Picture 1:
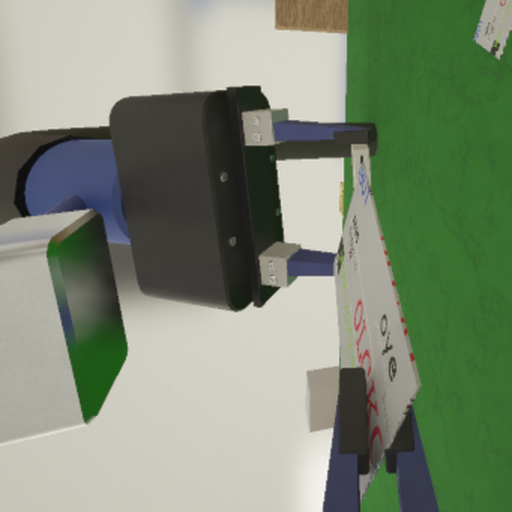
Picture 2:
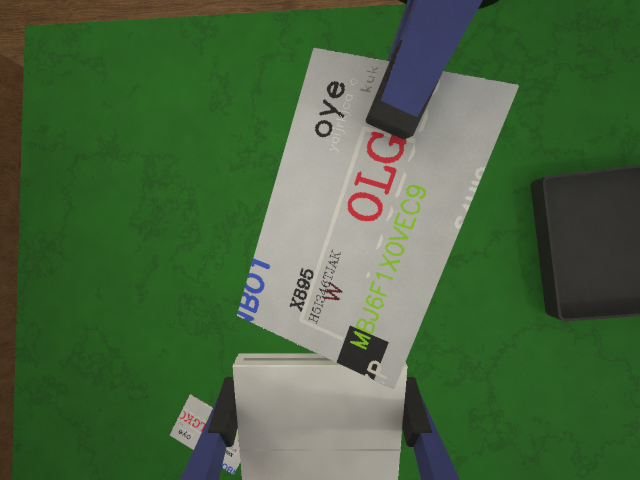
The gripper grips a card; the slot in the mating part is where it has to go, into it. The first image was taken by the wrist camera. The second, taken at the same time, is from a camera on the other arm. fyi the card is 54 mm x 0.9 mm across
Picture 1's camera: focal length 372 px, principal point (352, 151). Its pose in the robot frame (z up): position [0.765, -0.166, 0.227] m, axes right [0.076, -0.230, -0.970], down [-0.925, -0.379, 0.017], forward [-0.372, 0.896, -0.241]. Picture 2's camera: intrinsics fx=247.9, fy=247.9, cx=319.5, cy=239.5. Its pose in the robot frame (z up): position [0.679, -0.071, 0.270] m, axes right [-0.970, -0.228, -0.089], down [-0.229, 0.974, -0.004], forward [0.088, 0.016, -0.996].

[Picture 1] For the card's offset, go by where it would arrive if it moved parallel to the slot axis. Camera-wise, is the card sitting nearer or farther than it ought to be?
nearer

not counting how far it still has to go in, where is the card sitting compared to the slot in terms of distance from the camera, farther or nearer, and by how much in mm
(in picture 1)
nearer, 4 mm

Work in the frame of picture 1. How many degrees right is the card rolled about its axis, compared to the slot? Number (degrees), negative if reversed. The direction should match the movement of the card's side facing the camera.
16

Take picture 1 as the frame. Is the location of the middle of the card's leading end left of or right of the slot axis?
Left

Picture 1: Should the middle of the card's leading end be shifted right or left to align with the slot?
Right

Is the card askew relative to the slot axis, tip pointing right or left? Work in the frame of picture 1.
Left

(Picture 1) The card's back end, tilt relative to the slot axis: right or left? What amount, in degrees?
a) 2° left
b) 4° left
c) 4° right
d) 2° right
d

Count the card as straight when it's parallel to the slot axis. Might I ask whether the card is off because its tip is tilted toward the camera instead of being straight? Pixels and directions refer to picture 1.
Yes

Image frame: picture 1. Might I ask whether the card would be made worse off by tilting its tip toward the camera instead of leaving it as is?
Yes

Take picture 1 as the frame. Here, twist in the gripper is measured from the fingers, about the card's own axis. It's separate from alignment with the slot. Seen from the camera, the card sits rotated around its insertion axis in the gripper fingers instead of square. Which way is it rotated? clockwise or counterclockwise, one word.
clockwise

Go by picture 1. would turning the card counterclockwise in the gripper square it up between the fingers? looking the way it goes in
yes

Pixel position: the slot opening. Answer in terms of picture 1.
(365, 214)

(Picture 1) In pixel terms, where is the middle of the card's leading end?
(347, 216)

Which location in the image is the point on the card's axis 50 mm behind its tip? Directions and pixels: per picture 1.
(362, 318)

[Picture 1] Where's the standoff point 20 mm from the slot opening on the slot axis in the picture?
(368, 232)

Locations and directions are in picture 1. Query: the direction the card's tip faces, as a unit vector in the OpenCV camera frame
[-0.10, -0.46, 0.88]

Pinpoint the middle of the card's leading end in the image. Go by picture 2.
(309, 349)

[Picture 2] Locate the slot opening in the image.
(320, 359)

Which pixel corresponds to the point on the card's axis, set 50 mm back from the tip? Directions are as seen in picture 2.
(362, 196)

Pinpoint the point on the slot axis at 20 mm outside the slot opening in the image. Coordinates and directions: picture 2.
(320, 307)

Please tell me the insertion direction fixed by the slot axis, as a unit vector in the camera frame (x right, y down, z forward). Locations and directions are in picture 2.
[0.00, 0.98, 0.21]

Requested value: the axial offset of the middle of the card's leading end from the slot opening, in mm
9 mm

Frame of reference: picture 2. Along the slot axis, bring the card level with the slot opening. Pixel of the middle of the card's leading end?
(310, 375)

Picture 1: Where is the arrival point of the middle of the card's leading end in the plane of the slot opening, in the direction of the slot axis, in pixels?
(347, 209)

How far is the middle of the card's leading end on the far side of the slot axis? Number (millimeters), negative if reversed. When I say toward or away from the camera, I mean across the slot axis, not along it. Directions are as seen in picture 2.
-8
